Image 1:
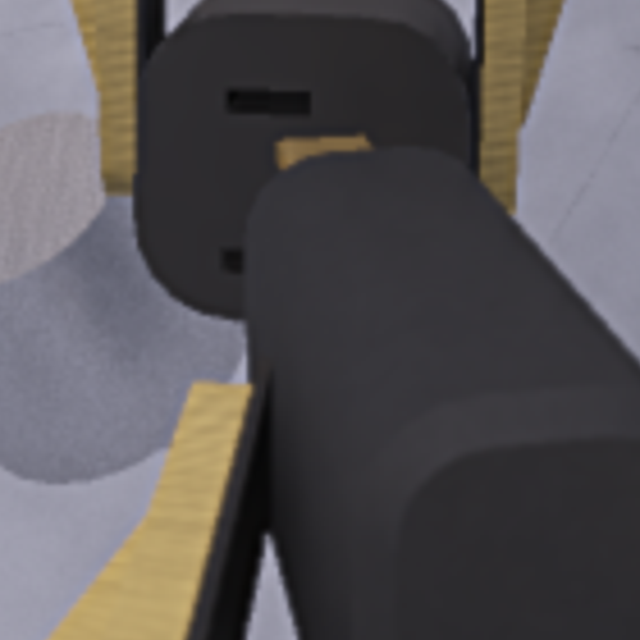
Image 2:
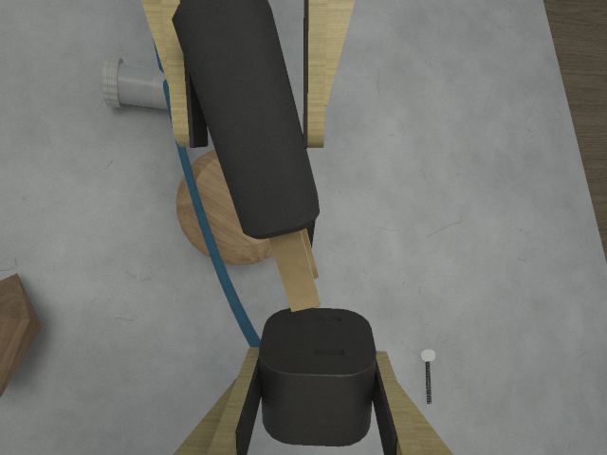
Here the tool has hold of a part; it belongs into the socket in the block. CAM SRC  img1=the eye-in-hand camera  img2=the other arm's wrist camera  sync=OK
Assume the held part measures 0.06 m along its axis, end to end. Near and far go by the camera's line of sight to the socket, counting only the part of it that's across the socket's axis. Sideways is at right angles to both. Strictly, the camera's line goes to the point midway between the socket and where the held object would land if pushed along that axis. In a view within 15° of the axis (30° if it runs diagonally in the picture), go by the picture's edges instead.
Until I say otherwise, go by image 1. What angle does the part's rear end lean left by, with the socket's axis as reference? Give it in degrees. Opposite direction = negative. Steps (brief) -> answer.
Tip at [320, 234]
50 mm back along its center line: [492, 572]
If it were straight, that would be at [215, 577]
The difference has a component of 260.3 px right
At about 22.48 px/mm, that's 260.3 / 22.48 = 11.6 mm
Its rear end leans asin(11.6 / 50) = 13° that way, so its tip points left
Answer: -13
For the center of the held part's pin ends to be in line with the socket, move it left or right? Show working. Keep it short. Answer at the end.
Tip at [320, 234], socket at [266, 182]
Gap along the axis ≈ 10.9 mm
Pushed straight in, it lands at [333, 191]
Its miss has a component of 66.1 px right
Scale that way ≈ 12.77 px/mm
Offset = 66.1 / 12.77 = 5.2 mm
Answer: Left
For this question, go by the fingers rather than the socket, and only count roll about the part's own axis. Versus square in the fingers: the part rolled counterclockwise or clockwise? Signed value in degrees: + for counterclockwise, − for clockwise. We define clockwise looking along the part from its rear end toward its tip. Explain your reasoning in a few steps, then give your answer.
Across its tip, its midline runs from [277, 237] to [363, 231]
Square in the fingers, that would run from [277, 235] to [363, 232]
So it's rolled about 2° counterclockwise
Answer: 2
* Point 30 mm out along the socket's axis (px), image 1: [206, 317]
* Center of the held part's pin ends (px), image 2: [306, 292]
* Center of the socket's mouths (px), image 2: [328, 334]
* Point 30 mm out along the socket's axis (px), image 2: [331, 215]
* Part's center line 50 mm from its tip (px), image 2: [240, 62]
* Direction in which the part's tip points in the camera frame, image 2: [0.25, 0.91, 0.34]
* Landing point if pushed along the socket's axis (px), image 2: [306, 332]
